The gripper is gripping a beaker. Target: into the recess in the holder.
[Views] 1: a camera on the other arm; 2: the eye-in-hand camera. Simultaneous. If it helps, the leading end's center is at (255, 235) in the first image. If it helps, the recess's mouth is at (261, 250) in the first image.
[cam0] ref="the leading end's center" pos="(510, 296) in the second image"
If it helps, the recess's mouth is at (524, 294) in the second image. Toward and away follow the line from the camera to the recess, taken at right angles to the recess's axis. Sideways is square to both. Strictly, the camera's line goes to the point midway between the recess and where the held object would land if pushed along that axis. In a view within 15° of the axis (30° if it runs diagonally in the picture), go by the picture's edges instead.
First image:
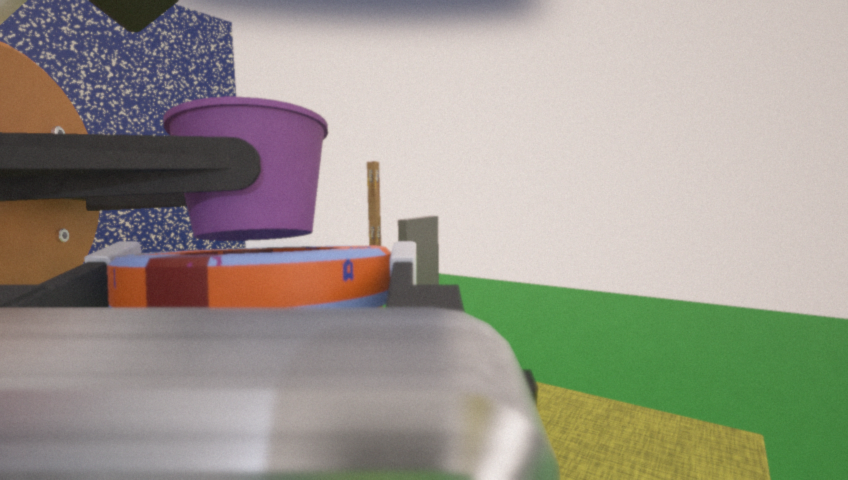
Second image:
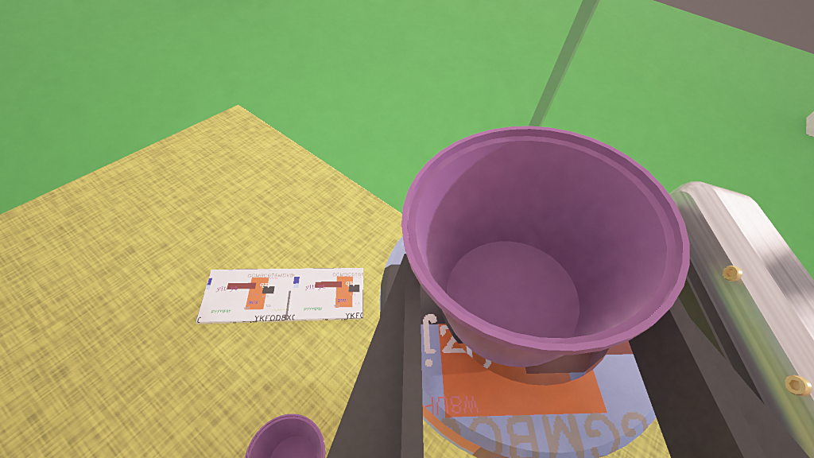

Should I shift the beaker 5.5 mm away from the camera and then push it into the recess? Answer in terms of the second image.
No. Swing the beaker's rear end 3 degrees right and 5 degrees away from the camera, pivoting on its leading end. Then make that move, and guide it straight in.
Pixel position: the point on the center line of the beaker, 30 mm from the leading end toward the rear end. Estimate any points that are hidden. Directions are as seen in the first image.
(251, 143)
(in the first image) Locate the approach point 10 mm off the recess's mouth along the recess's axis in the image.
(260, 217)
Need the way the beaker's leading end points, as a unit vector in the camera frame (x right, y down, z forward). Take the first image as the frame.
[0.07, 0.99, -0.07]
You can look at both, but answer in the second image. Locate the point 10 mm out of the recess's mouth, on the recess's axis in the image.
(533, 275)
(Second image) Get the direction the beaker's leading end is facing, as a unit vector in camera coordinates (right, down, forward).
[0.09, 0.59, 0.80]
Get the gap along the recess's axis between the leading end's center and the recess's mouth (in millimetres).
4.7 mm
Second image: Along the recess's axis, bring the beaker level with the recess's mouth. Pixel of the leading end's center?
(506, 304)
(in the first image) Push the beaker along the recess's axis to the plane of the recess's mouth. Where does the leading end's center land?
(256, 250)
